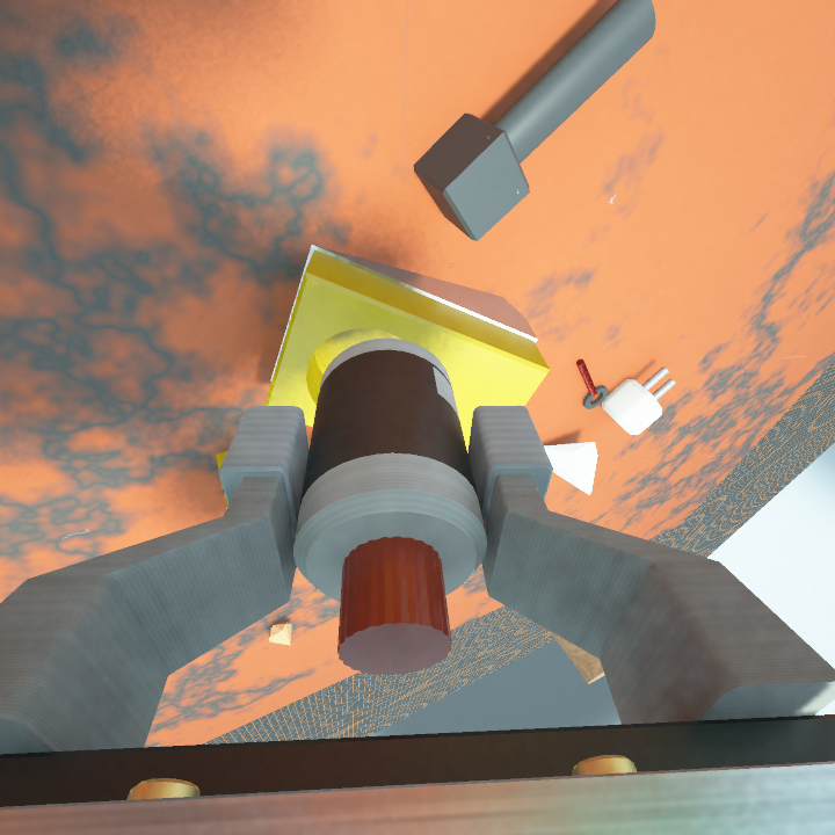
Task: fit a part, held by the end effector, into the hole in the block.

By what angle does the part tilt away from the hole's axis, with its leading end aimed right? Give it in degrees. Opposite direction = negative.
-1.2

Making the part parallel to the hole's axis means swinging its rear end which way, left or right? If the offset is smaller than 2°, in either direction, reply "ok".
ok

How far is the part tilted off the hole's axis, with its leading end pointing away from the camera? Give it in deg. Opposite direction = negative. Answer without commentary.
-2.4

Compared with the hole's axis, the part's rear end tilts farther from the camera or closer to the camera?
Farther

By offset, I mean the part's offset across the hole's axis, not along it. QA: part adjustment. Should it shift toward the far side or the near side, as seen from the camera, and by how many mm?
Far side, 17.2 mm

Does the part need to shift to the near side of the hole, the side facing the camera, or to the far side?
far
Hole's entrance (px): [366, 382]
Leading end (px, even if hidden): [386, 391]
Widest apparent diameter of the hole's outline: 119 px
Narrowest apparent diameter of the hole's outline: 100 px
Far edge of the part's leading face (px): [383, 433]
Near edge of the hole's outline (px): [367, 328]
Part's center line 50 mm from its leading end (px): [393, 604]
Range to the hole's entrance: 13.5 cm

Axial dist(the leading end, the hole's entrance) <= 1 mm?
No
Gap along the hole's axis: 30.6 mm
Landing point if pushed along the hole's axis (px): [386, 331]
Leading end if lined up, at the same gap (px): [362, 449]
